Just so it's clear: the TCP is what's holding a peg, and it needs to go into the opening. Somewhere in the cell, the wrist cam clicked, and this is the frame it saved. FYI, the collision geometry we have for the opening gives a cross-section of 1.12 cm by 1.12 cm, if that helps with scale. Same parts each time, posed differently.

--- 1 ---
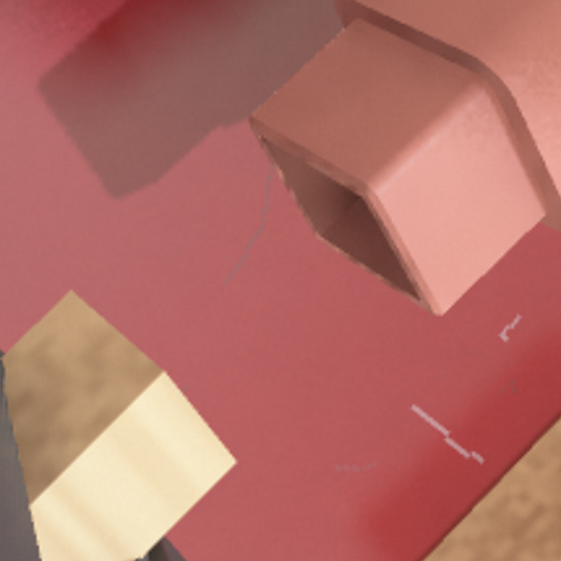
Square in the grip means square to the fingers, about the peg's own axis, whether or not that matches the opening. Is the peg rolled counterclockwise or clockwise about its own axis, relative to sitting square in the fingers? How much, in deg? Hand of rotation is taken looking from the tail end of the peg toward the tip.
Clockwise, 25°
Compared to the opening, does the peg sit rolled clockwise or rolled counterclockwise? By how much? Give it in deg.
Clockwise, 2°
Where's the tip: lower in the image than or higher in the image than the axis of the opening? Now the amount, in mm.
Higher, 0.9 mm

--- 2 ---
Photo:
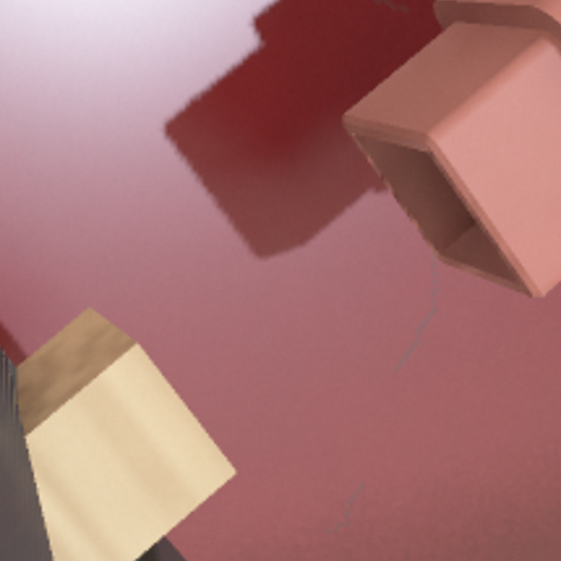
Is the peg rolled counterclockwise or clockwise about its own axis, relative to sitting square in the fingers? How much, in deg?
0°
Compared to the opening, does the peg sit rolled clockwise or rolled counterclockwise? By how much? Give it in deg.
0°
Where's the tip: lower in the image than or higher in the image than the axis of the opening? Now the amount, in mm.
Higher, 2.5 mm

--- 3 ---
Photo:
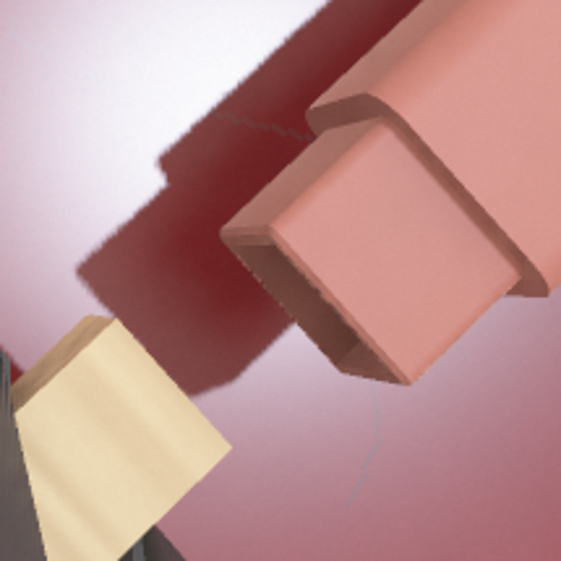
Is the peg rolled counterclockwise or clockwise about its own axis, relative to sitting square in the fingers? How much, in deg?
Counterclockwise, 12°
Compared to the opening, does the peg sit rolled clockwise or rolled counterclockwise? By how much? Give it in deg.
0°
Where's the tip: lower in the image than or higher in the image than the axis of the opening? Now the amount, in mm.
Higher, 3.4 mm

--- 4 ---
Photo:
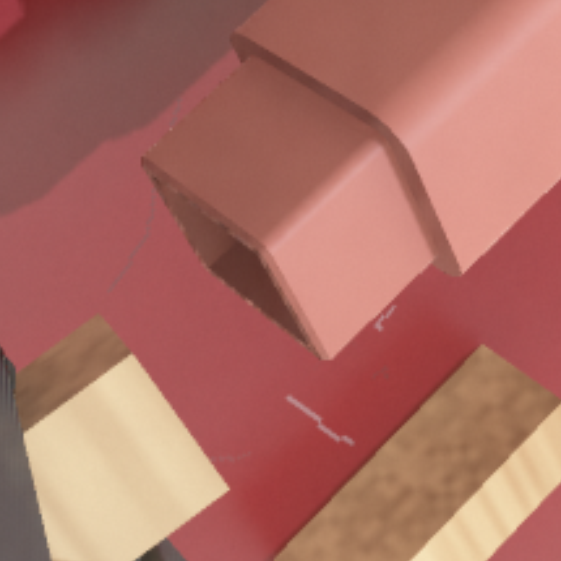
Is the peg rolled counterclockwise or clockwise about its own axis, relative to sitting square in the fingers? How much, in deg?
Counterclockwise, 3°
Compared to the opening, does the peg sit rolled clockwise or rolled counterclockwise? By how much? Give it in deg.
Counterclockwise, 31°
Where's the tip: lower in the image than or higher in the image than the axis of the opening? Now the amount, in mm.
Lower, 3.3 mm

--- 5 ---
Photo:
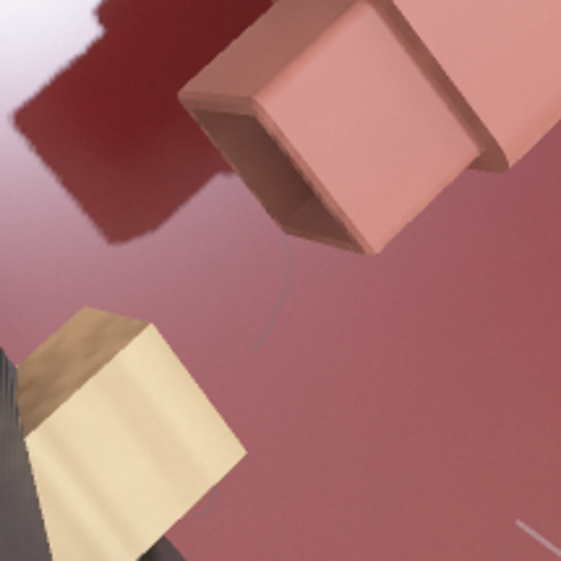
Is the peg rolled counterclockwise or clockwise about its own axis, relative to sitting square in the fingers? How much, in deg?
0°
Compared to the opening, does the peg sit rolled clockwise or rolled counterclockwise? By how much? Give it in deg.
0°
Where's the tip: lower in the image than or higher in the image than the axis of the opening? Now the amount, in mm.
Lower, 5.0 mm
